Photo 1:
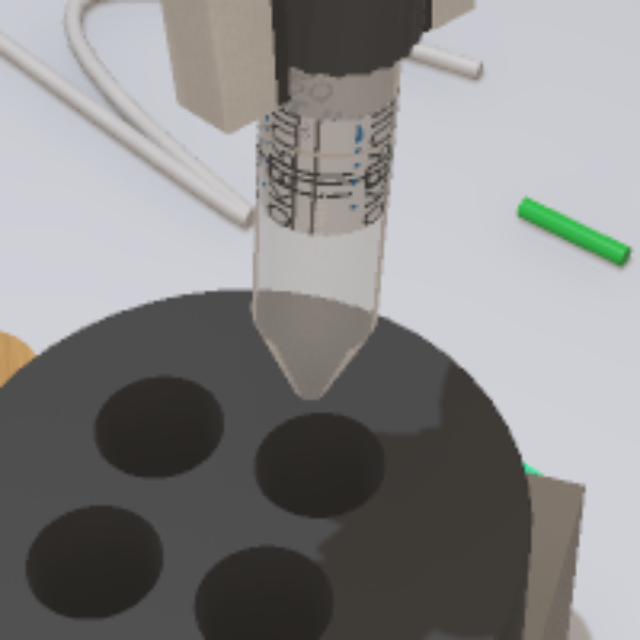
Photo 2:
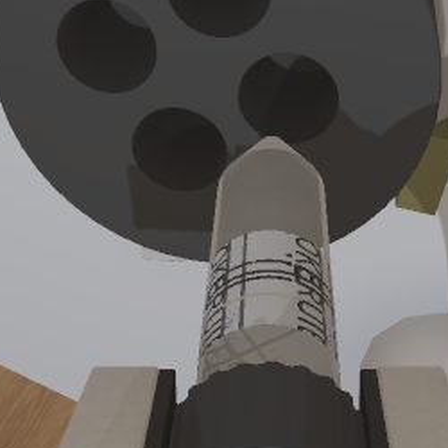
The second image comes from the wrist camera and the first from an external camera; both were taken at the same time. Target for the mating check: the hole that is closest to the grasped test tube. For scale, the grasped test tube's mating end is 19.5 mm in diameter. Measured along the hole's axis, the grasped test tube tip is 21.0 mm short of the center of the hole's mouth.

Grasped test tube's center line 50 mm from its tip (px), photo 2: [269, 315]
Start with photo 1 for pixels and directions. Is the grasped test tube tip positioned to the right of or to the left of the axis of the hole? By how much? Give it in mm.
Left, 1 mm
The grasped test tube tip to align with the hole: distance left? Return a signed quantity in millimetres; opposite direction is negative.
-1
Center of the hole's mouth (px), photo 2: [288, 99]
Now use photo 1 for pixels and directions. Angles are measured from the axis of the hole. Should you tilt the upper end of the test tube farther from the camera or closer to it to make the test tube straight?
closer
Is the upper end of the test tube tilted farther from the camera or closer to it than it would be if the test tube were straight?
farther
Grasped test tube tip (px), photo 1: [310, 388]
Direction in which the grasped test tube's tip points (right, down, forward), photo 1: [-0.09, 0.71, 0.70]
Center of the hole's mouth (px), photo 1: [320, 464]
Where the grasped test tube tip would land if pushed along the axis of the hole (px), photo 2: [282, 98]
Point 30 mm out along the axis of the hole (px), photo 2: [272, 171]
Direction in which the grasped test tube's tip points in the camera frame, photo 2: [0.00, -0.50, 0.87]
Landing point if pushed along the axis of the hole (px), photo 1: [314, 467]
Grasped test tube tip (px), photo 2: [271, 146]
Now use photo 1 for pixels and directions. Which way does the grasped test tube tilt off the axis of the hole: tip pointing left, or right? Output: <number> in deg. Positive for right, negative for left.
-5
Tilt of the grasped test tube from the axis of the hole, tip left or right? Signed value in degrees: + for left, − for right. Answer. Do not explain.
5
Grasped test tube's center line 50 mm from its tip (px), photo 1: [325, 148]
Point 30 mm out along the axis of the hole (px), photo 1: [314, 349]
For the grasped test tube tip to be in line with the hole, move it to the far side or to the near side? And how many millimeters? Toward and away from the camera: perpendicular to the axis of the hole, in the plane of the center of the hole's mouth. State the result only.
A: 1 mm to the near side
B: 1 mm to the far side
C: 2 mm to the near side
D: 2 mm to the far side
B
